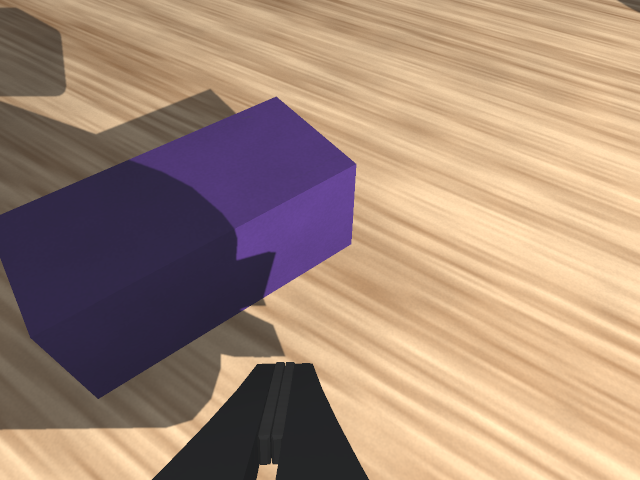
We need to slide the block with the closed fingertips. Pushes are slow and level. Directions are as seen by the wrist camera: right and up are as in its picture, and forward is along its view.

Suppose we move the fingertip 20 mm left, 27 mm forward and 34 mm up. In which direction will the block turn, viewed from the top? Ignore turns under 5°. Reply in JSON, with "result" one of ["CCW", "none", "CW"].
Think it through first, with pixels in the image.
The push goes from (285, 372) to (227, 239).
In the image, it goes mostly up.
The center of mass is at (195, 234). Projected to the push's height, it's at (201, 251).
The push's line passes right of the center of mass.
Pushing up, right of the center of mass, turns it counterclockwise.
Answer: {"result": "CCW"}
